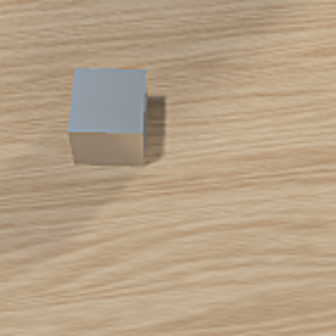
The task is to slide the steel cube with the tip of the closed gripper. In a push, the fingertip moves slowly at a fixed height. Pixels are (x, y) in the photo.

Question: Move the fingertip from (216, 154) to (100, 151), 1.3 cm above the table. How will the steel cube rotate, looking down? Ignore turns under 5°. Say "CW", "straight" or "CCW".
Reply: CW
